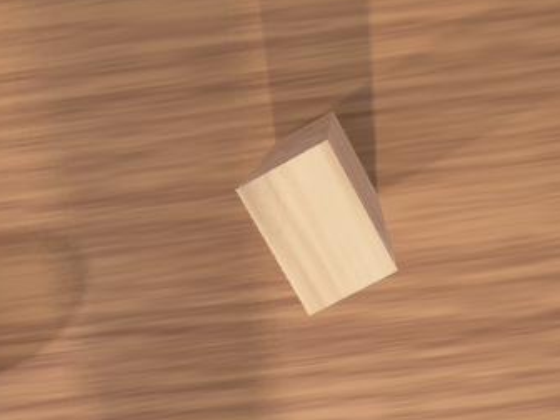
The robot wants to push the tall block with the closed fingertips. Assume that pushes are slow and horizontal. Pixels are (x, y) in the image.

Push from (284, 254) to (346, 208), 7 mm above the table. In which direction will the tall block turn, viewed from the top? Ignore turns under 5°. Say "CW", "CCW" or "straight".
CCW
